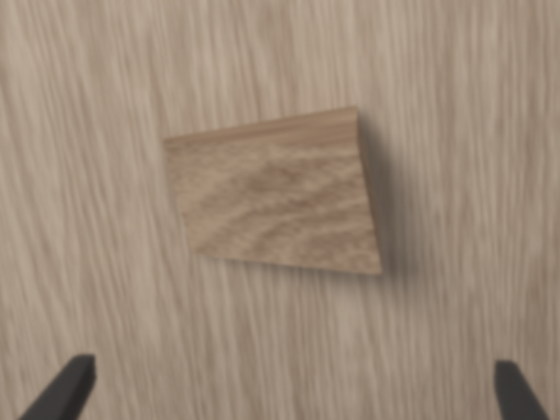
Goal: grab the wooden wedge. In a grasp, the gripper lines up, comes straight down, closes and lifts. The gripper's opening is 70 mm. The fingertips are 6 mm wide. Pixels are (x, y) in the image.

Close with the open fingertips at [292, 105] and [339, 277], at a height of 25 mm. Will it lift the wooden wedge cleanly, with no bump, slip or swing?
Yes
